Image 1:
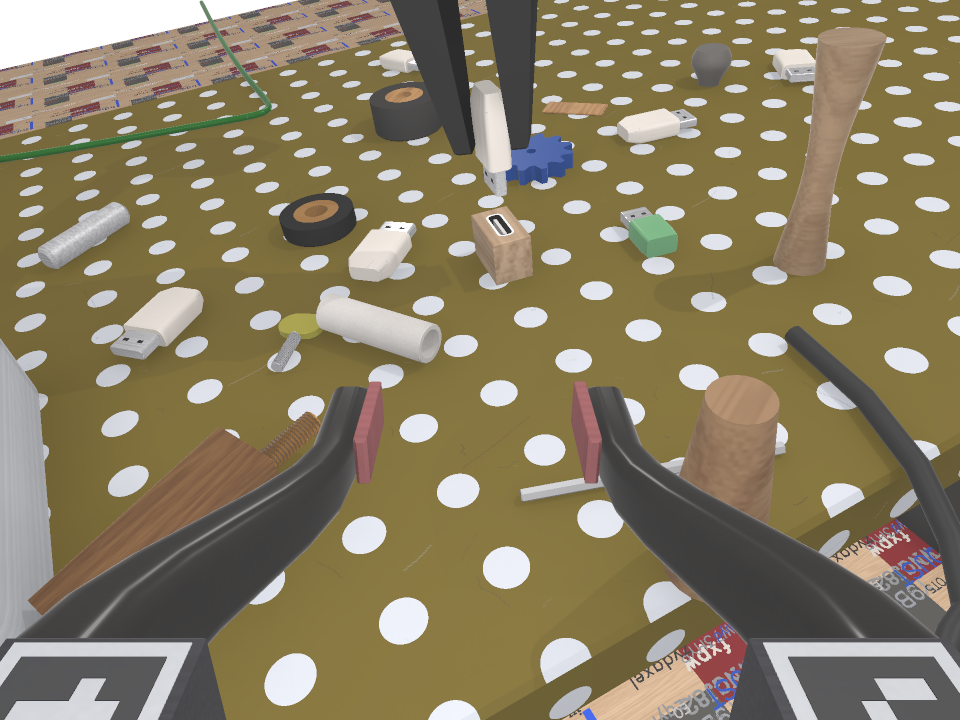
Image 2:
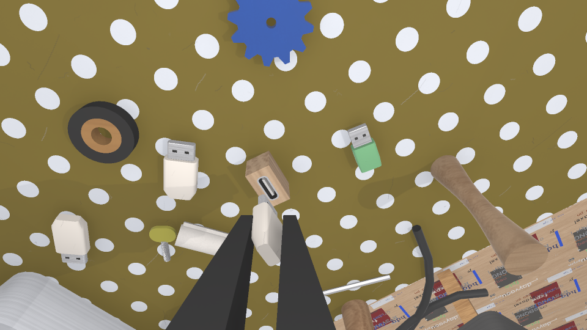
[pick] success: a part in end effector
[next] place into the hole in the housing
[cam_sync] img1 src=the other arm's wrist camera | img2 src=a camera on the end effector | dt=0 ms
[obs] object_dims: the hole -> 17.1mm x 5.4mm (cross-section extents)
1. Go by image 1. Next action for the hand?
It's lined up and straight, so push it straight in.

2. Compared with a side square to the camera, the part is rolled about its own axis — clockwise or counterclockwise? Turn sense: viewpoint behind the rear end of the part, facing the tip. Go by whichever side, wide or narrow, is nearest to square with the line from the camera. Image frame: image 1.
counterclockwise

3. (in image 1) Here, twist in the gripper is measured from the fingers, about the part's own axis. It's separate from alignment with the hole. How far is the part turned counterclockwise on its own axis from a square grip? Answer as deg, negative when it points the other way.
27
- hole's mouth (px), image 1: x=499, y=224
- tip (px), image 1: x=495, y=187
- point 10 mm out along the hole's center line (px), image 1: x=497, y=203
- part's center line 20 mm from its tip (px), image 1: x=491, y=140
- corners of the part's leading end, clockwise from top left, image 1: x=483, y=180, x=494, y=178, x=508, y=194, x=497, y=197
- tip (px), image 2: x=267, y=205
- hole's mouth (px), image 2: x=268, y=188
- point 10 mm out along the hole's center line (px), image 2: x=268, y=197
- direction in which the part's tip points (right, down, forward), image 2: [-0.07, -0.49, 0.87]
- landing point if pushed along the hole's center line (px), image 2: x=267, y=188
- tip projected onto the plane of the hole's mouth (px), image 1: x=499, y=225

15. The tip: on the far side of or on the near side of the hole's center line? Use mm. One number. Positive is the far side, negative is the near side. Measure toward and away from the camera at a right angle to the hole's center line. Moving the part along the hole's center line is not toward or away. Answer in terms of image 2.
0.2

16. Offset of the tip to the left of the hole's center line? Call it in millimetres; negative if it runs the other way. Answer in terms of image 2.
0.2
